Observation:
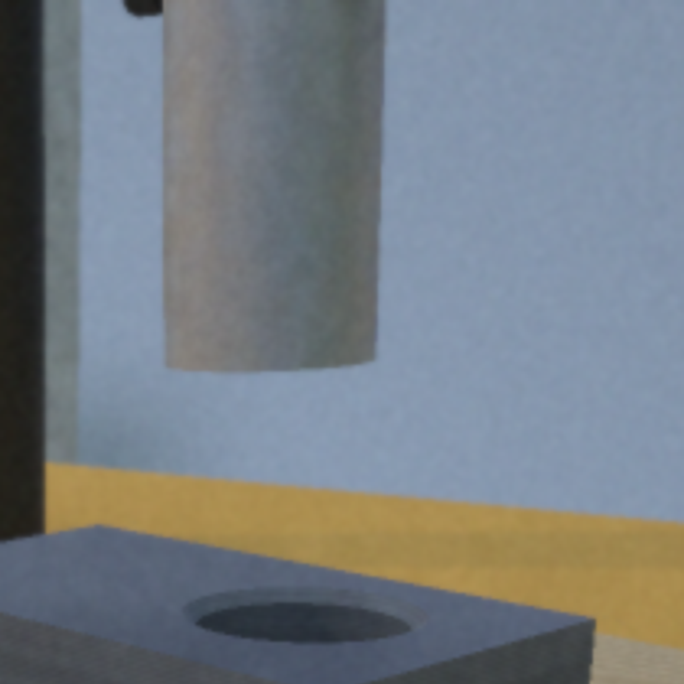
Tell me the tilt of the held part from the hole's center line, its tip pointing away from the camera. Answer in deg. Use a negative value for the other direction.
-1
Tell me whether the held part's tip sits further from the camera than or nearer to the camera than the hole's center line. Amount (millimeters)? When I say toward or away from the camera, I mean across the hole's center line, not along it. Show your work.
Tip at [269, 361], hole at [303, 613]
Gap along the axis ≈ 26.8 mm
Pushed straight in, it lands at [259, 607]
Its miss has a component of 5.0 px further from the camera
Scale that way ≈ 2.07 px/mm
Offset = 5.0 / 2.07 = 2.4 mm
Answer: further, 2.4 mm
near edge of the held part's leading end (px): [267, 371]
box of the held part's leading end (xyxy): [164, 351, 376, 372]
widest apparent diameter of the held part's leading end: 212 px
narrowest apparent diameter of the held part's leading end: 20 px
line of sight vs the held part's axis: 85°
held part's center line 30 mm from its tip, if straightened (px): [280, 61]
